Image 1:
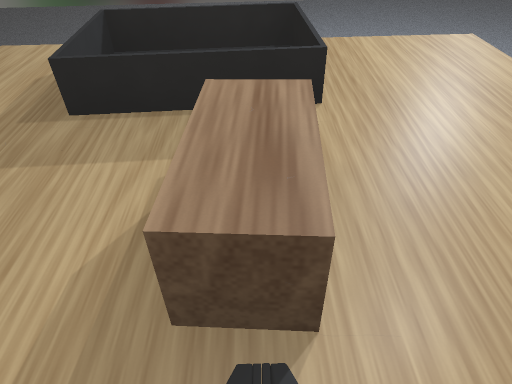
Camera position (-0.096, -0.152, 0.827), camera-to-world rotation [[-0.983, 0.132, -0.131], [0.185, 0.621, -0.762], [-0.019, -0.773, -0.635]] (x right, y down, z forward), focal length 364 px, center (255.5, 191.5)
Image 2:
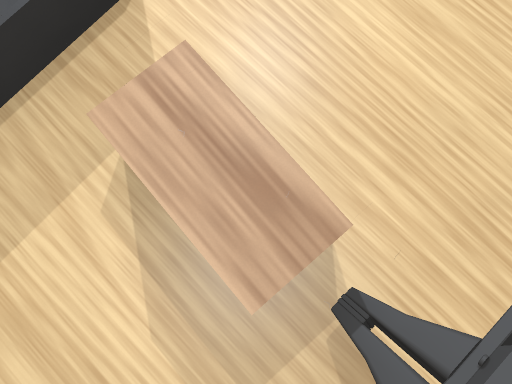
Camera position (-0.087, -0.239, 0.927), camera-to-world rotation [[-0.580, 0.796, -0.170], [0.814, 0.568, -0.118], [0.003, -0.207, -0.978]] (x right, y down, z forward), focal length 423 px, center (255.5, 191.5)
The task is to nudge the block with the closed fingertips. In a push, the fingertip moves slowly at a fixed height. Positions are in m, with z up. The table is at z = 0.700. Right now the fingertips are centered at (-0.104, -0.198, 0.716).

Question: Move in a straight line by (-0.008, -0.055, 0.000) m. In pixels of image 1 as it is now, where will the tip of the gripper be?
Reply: (255, 243)

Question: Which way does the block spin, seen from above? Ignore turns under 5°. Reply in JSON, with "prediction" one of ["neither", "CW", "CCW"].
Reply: {"prediction": "neither"}
